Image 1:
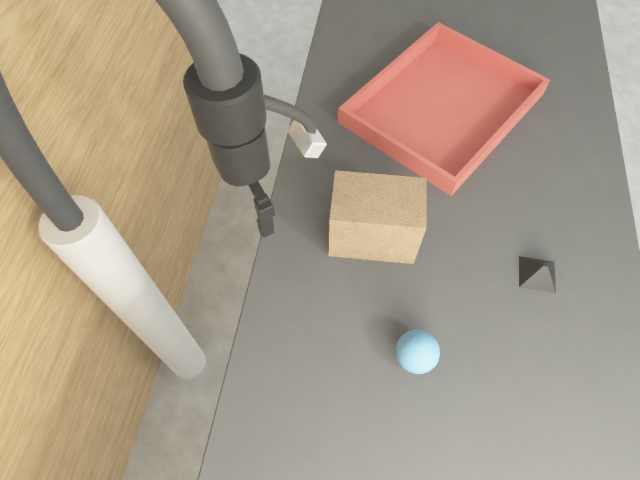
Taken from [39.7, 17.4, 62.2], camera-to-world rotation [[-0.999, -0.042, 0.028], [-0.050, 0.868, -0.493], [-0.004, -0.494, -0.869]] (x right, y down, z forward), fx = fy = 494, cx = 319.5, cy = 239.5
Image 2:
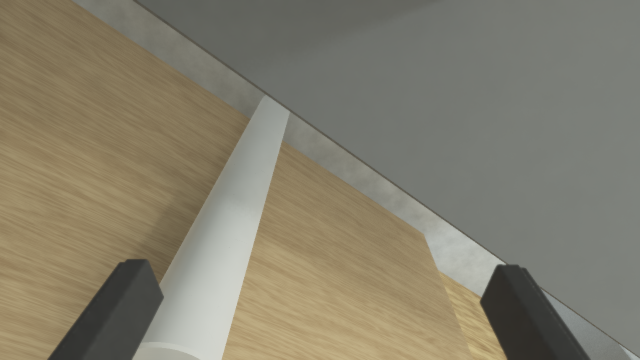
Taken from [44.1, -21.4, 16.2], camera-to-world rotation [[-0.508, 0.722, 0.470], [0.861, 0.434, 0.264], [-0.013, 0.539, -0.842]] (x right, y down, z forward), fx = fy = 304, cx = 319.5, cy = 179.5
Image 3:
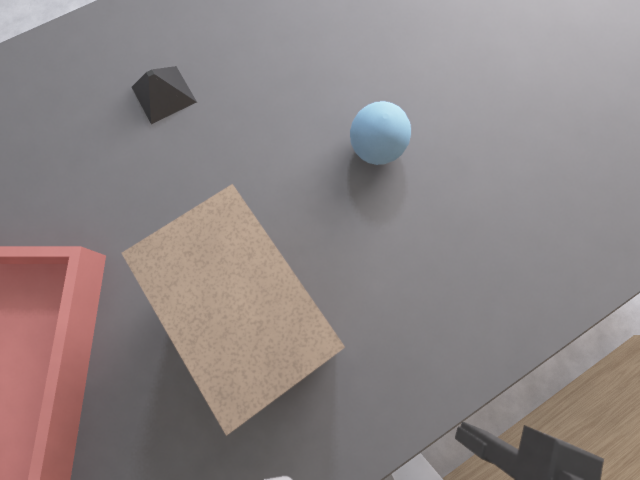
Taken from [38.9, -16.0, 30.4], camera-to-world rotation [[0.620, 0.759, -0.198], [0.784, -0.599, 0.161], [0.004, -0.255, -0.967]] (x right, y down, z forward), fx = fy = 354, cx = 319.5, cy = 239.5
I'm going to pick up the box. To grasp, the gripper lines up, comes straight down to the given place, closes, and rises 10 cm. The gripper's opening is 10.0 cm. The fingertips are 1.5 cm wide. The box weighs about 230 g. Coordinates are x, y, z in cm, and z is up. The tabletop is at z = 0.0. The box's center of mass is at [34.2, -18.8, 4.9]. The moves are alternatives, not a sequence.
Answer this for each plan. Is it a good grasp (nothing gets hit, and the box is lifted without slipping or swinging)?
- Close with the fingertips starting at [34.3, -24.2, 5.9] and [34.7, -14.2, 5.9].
Yes
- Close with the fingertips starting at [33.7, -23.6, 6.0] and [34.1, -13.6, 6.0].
Yes
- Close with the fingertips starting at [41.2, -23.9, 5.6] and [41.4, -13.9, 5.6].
No
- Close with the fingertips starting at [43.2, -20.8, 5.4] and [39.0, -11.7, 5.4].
No
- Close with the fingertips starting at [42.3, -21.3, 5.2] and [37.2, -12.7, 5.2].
No
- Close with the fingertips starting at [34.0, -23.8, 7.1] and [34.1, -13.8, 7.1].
Yes
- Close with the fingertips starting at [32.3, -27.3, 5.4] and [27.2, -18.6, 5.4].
No
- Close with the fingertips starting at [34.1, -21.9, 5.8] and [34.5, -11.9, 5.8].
No
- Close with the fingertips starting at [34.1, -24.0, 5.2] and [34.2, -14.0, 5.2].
Yes
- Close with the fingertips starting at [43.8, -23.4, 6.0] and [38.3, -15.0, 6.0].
No
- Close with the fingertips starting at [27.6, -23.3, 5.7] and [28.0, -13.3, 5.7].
Yes
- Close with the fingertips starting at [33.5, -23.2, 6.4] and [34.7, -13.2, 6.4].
Yes
